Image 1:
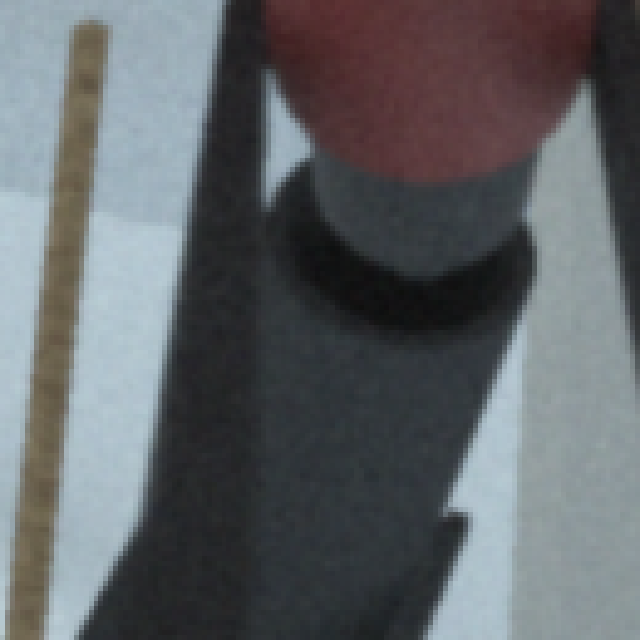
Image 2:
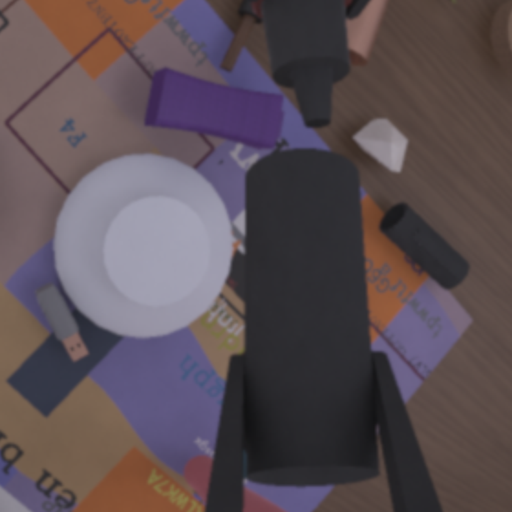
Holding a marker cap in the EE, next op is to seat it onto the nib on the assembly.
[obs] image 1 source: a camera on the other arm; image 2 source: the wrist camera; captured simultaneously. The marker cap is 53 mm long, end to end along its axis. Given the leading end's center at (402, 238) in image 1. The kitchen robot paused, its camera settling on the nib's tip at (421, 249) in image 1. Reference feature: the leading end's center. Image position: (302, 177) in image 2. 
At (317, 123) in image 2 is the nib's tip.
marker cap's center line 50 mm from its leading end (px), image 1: (297, 573)
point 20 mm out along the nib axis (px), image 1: (417, 375)
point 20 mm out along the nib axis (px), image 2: (331, 233)
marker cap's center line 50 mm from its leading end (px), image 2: (312, 459)
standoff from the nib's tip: 8 mm
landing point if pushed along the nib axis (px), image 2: (297, 134)
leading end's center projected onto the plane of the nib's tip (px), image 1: (403, 181)
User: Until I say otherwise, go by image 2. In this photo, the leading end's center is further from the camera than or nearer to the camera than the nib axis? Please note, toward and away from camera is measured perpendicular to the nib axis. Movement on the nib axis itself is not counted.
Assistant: further
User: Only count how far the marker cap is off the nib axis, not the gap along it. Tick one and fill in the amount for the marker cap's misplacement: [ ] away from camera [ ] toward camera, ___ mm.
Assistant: Away from camera, 4 mm
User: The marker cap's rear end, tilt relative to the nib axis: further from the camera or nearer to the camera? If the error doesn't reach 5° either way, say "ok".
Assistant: nearer
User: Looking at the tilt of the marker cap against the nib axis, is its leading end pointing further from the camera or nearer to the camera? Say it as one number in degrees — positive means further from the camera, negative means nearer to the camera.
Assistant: 13.5
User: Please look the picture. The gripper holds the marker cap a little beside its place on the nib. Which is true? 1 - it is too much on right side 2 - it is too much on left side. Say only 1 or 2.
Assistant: 2
